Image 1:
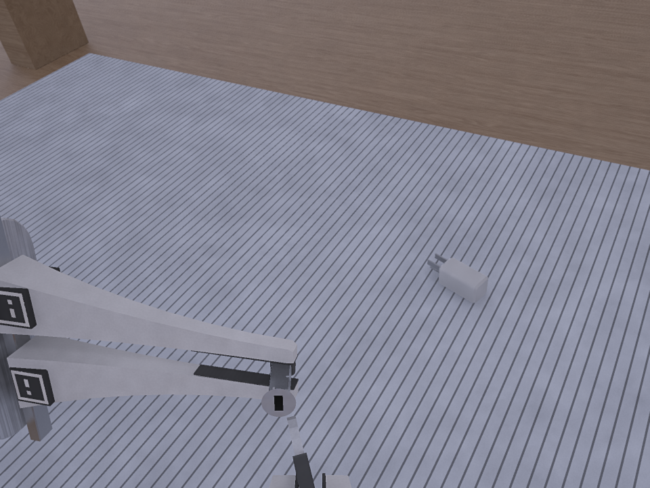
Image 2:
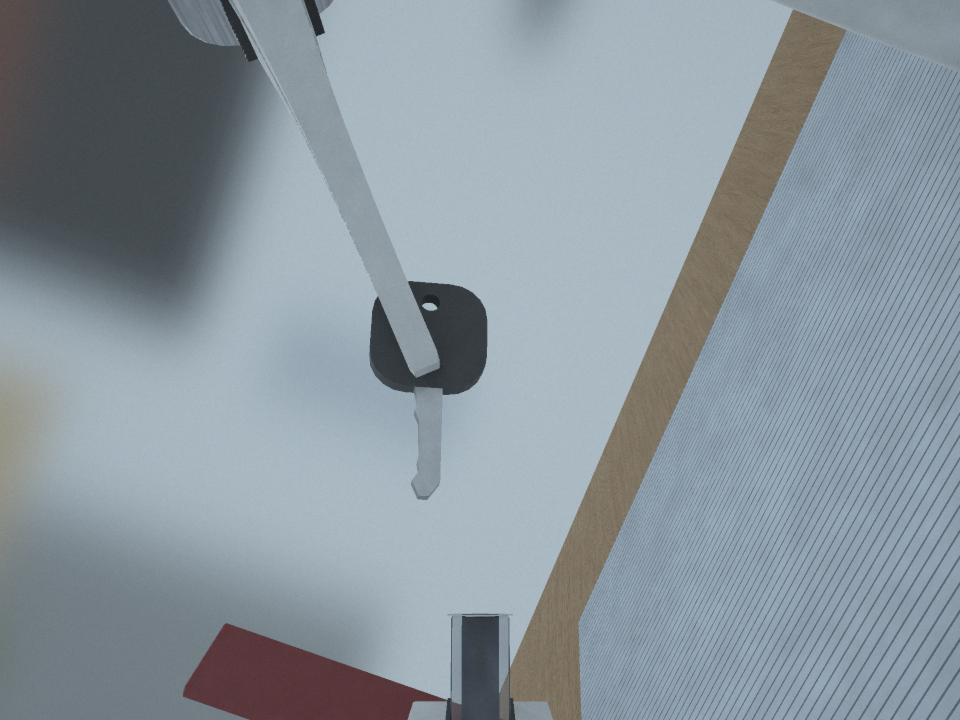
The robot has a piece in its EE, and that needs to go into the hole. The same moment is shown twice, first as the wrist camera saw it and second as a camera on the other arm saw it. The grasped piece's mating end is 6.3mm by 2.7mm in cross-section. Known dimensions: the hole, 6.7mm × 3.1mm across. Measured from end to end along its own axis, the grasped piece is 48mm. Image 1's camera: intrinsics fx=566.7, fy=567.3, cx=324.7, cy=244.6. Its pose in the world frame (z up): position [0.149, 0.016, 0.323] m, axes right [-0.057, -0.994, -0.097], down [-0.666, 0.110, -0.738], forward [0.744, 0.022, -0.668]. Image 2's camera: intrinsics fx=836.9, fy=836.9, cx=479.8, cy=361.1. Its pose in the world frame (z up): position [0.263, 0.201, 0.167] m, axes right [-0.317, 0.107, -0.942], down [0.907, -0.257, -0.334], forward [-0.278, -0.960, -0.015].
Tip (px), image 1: [291, 418]
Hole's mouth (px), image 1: [278, 402]
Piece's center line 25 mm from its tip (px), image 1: [305, 480]
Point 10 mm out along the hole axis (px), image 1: [276, 422]
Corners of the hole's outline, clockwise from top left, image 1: [273, 395], [282, 395], [283, 410], [274, 410]
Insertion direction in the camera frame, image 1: [-0.01, -0.40, 0.92]
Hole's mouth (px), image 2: [480, 614]
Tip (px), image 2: [422, 497]
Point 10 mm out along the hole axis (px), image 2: [480, 558]
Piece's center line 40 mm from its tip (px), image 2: [429, 317]
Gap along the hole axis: 2.17 cm
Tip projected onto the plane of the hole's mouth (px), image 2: [420, 613]
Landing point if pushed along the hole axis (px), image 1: [294, 376]
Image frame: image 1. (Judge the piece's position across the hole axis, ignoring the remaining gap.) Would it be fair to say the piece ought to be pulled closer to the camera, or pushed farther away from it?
pushed
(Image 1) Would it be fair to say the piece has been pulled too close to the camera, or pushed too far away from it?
pulled
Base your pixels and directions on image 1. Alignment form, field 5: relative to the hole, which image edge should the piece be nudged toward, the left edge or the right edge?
Left edge
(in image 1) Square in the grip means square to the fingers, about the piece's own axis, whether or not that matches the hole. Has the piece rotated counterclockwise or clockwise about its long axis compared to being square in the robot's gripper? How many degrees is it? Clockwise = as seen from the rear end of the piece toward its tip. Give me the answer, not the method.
Counterclockwise, 10°
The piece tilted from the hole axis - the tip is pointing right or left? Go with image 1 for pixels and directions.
Left
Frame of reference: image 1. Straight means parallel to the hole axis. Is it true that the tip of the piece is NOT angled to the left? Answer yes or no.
no
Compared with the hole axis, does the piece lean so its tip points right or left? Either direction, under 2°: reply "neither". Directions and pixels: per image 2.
neither
